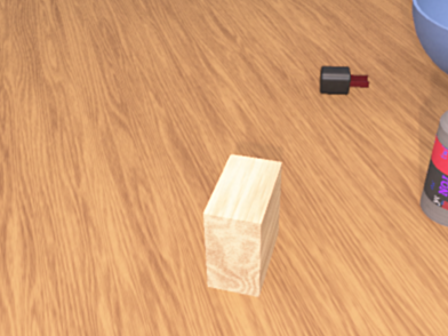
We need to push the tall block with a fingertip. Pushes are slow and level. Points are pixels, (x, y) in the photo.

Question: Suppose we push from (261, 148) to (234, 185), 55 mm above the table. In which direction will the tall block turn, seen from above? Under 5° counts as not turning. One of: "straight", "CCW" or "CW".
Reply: CCW
